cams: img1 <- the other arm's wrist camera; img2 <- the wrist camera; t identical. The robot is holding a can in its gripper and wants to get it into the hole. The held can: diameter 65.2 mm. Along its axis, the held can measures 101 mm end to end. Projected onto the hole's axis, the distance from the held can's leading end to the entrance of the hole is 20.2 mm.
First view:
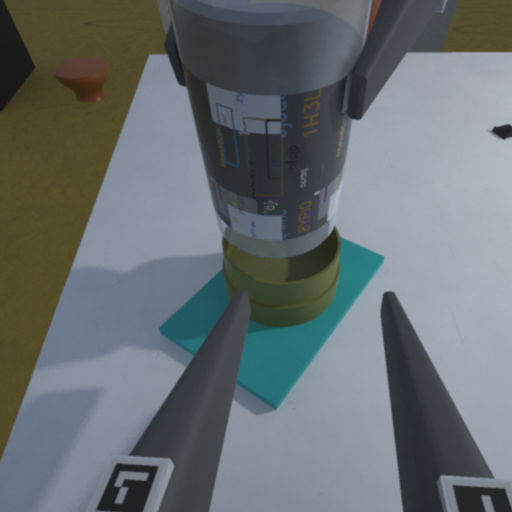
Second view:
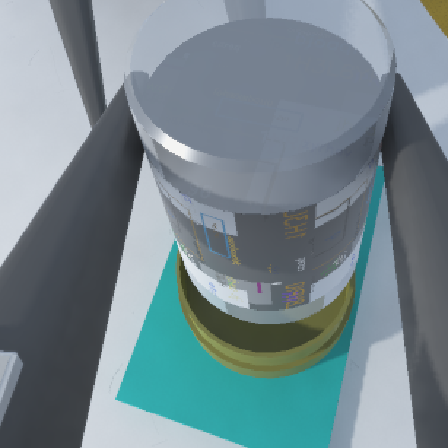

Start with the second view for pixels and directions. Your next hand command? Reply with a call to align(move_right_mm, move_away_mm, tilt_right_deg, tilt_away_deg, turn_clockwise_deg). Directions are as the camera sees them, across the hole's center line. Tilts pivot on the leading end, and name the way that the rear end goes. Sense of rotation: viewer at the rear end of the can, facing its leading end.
align(-2.3, -2.9, 1, -6, 0)
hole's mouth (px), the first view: [281, 239]
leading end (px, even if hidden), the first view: [276, 214]
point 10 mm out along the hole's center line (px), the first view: [281, 226]
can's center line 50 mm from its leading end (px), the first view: [274, 126]
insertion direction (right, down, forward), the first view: [-0.02, 0.57, 0.82]
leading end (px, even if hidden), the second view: [269, 238]
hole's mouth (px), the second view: [264, 263]
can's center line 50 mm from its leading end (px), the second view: [264, 166]
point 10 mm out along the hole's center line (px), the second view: [263, 254]
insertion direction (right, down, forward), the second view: [0.09, 0.50, 0.86]
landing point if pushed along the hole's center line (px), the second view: [269, 255]
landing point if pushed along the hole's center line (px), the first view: [276, 241]
